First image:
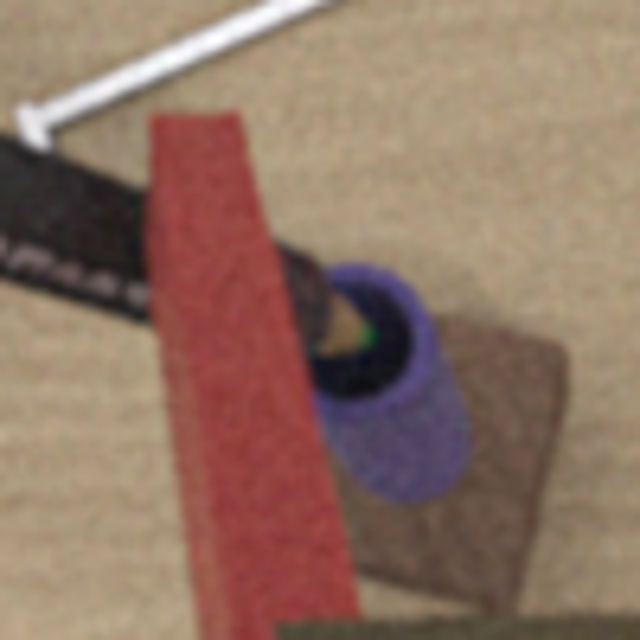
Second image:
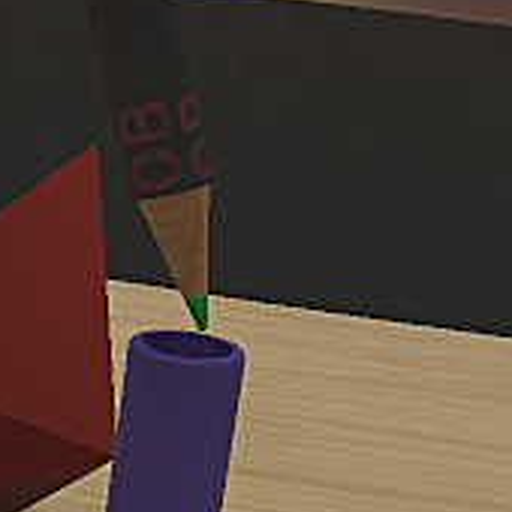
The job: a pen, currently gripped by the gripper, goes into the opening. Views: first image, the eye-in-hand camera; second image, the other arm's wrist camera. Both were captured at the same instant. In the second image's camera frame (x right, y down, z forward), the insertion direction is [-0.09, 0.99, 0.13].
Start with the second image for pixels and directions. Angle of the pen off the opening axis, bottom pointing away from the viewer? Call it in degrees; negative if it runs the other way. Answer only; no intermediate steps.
-2
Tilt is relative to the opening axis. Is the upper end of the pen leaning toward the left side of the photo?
Yes
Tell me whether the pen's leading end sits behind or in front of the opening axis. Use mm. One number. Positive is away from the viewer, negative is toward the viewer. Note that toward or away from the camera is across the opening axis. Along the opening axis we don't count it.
-0.4
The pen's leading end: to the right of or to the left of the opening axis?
Right
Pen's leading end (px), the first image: (368, 338)
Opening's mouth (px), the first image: (351, 340)
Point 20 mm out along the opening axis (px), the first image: (326, 293)
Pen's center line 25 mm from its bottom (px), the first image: (225, 287)
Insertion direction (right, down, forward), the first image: [0.25, 0.26, 0.93]
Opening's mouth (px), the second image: (187, 345)
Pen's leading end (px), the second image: (202, 330)
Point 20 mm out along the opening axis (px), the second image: (210, 168)
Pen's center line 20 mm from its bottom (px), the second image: (164, 154)
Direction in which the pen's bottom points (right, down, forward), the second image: [0.23, 0.97, 0.02]
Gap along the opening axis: 2.0 mm
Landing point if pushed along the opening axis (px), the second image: (200, 347)
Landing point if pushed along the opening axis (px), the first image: (370, 342)
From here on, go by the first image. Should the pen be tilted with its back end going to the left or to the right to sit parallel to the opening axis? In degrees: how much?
19 deg right
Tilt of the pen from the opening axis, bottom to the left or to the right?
Right
